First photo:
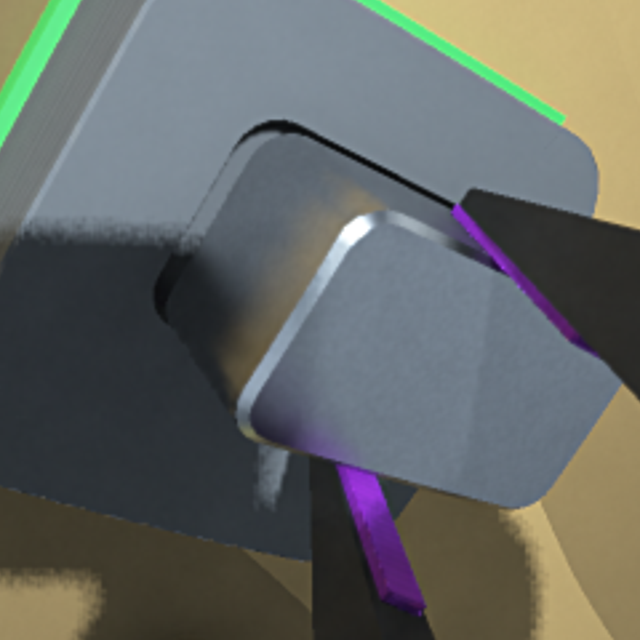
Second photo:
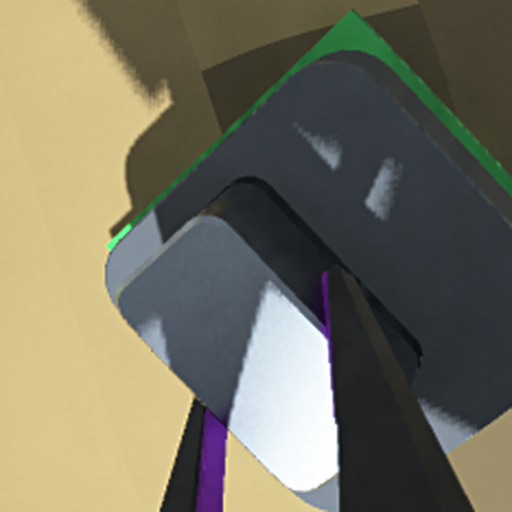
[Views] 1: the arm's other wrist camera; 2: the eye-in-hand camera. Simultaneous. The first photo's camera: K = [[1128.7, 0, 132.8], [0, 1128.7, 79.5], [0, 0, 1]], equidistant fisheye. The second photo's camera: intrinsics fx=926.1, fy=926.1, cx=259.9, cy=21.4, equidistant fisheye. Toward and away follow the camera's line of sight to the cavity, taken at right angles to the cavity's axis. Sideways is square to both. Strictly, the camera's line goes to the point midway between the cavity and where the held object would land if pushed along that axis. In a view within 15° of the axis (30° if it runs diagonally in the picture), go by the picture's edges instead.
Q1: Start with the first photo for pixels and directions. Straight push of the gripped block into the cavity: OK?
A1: Yes. It's lined up and straight, so guide it straight in.
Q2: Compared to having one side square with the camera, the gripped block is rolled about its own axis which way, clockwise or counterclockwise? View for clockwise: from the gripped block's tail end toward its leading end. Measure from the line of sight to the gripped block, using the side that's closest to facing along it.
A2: counterclockwise
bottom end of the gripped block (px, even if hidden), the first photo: [366, 289]
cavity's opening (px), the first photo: [357, 280]
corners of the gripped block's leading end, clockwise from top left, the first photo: [270, 127], [539, 261], [440, 416], [158, 317]
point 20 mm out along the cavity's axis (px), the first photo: [440, 362]
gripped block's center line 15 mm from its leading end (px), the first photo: [428, 350]
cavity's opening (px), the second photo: [290, 307]
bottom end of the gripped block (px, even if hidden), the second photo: [287, 312]
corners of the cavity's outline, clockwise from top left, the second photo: [152, 254], [251, 163], [435, 358], [327, 437]
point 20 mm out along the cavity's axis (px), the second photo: [262, 351]
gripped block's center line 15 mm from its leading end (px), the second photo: [266, 345]
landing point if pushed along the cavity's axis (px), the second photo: [290, 307]
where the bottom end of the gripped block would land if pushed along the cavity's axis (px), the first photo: [357, 280]
